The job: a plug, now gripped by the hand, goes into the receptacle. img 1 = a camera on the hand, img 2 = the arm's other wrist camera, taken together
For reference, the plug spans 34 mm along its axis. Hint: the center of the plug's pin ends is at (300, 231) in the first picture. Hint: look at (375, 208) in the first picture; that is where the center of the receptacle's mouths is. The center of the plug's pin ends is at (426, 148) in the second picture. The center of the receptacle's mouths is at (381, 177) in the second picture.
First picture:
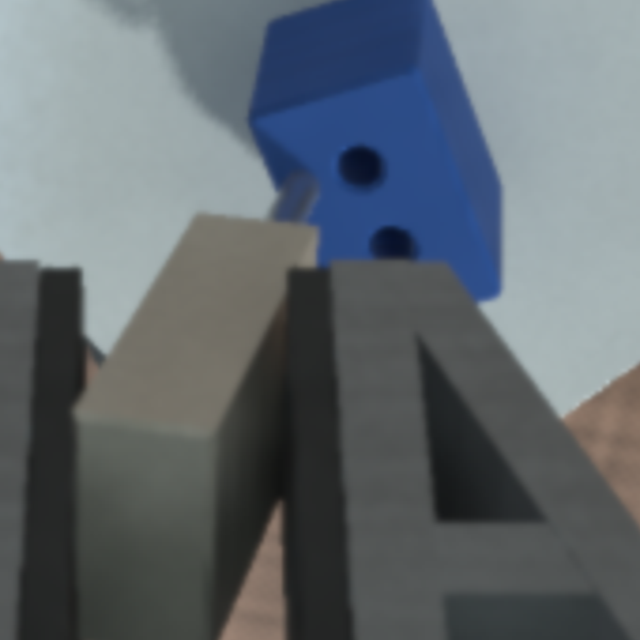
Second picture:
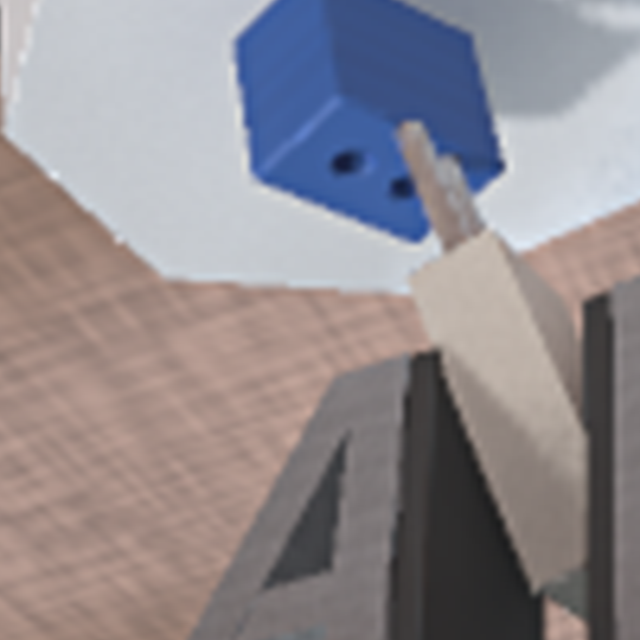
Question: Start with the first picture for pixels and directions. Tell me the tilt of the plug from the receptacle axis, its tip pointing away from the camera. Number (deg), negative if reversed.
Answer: 4
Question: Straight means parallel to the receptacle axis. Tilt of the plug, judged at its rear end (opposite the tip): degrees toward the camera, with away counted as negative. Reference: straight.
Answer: 4°
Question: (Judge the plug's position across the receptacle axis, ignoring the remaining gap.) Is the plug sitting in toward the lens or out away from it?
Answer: out
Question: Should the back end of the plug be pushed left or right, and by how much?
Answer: Right, 8°
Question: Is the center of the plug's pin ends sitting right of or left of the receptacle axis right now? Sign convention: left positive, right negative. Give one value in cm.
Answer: 0.38
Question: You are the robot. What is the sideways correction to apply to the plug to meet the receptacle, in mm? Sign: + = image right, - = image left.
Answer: +3.8 mm
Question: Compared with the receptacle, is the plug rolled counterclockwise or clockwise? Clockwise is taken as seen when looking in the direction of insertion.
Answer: clockwise
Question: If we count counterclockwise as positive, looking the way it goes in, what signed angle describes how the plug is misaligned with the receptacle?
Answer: -21°
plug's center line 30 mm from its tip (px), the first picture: (162, 499)
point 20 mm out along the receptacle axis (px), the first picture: (355, 408)
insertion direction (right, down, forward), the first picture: [0.11, -0.42, 0.90]
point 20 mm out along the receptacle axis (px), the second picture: (434, 432)
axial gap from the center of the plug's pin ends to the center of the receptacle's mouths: 0.05 cm
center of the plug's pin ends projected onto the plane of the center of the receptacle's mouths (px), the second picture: (424, 142)
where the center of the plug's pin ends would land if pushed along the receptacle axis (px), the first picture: (301, 226)
